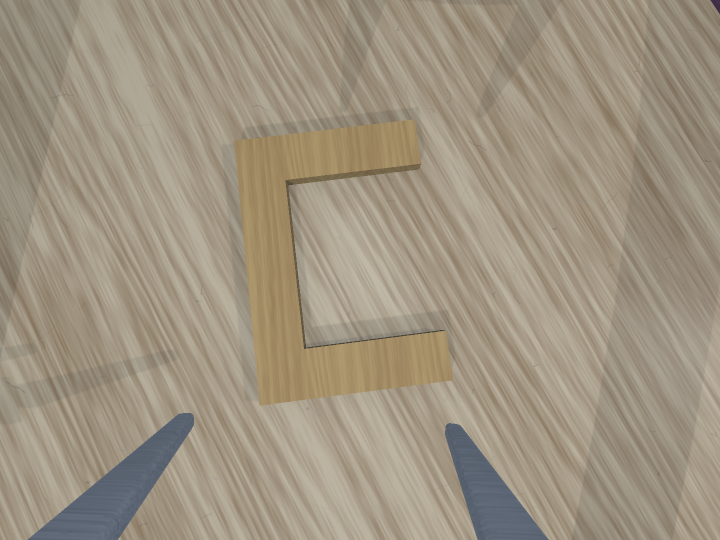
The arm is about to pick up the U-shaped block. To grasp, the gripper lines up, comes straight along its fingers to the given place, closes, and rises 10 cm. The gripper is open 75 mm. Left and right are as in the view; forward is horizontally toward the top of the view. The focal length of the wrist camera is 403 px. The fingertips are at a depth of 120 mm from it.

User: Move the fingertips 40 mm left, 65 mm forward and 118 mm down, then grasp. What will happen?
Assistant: It's held firmly, and lifts cleanly.
